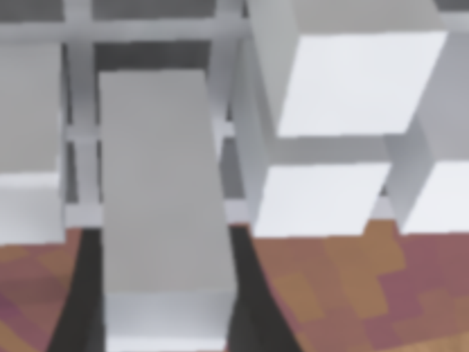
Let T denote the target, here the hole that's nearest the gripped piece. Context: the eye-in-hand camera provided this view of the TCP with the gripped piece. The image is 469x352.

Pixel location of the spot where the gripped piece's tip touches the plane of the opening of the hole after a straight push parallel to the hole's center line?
(149, 100)

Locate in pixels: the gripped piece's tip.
(150, 107)

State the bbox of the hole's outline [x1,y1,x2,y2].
[92, 39, 212, 124]

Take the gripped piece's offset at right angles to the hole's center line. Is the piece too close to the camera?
No.

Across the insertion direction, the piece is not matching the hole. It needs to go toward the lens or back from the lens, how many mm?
Toward the lens, 5.9 mm.

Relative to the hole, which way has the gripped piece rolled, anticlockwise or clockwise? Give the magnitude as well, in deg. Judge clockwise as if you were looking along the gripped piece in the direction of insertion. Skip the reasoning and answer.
0 degrees

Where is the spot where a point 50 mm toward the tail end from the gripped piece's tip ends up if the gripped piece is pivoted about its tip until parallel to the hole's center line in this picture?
(162, 263)

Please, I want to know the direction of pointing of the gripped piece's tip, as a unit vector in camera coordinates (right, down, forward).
[-0.03, -0.78, 0.63]

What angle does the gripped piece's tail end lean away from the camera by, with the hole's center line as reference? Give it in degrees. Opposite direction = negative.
0

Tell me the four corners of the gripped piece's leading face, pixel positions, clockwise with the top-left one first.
(99, 71), (203, 68), (196, 139), (101, 141)

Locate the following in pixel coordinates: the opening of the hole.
(150, 84)

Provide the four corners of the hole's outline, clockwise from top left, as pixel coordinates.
(92, 42), (212, 39), (202, 122), (96, 124)

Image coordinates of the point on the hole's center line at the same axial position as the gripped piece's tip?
(151, 91)

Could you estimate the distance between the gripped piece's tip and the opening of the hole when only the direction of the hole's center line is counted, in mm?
2.6 mm

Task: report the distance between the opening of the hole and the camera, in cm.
20.0 cm
